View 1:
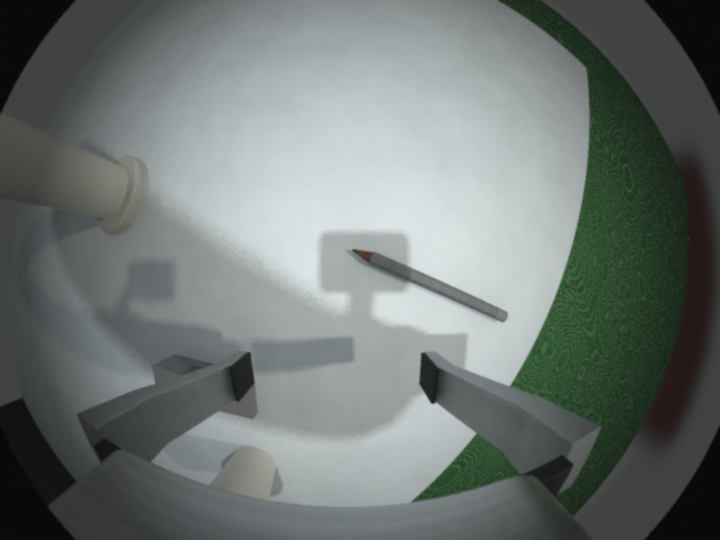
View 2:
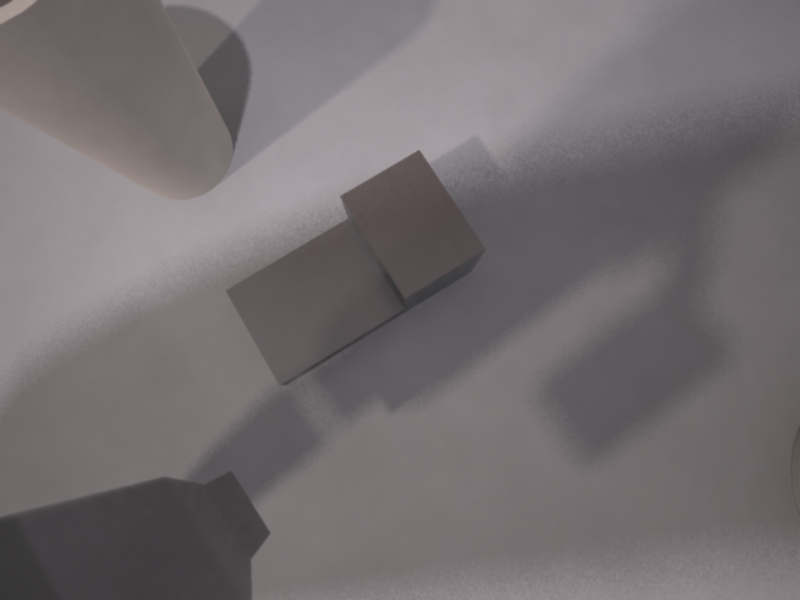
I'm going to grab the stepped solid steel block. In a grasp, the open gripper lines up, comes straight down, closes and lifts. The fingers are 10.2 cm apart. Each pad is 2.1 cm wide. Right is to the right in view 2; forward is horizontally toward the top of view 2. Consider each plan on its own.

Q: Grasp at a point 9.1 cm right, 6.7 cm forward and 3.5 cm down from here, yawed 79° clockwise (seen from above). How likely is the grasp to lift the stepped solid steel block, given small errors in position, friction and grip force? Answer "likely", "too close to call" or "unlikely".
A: unlikely

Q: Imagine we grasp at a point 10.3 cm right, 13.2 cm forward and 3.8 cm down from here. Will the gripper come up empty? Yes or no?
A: No

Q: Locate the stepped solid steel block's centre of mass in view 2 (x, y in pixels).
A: (376, 261)

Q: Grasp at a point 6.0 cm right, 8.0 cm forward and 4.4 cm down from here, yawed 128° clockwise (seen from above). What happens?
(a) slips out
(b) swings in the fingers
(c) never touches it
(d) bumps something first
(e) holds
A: d

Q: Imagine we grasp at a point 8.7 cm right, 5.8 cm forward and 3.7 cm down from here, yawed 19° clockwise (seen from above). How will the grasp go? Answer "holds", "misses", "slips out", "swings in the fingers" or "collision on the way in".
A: misses

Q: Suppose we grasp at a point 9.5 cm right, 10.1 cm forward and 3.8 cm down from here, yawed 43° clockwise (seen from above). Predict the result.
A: It slips out as the fingers close.

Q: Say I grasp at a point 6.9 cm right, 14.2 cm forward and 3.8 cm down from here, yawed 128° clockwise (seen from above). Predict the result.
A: It slips out as the fingers close.
